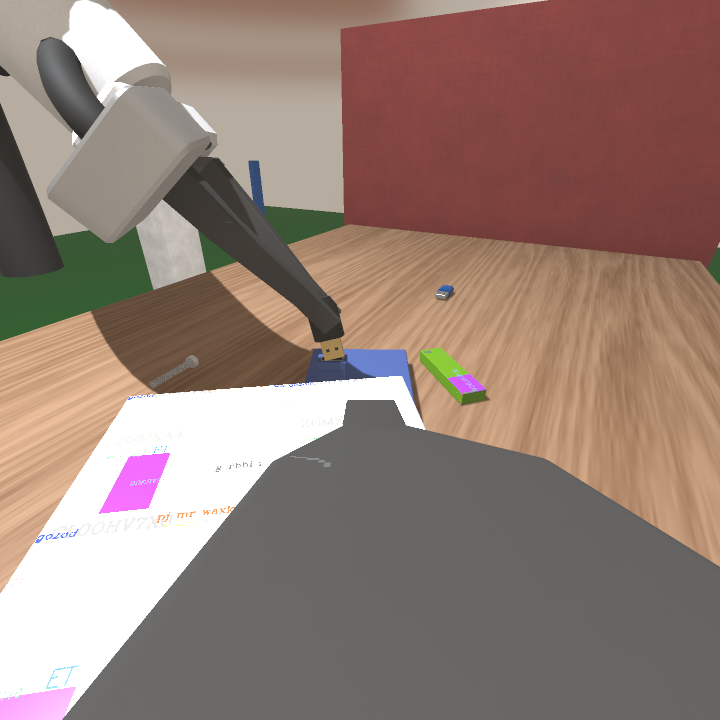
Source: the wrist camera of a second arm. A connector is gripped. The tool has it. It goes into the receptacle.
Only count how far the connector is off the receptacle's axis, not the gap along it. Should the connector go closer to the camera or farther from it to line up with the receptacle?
Farther
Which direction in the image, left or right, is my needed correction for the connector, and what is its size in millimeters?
Left, 1.7 mm
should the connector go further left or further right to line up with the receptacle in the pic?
further left
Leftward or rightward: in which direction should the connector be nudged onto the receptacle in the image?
Leftward
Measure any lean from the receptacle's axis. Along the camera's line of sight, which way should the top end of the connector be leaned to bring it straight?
Toward the camera
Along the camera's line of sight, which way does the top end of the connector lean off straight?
Away from the camera
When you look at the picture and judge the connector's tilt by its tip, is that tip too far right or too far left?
The tip is too far right.
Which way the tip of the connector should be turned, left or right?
It should be turned to the left.
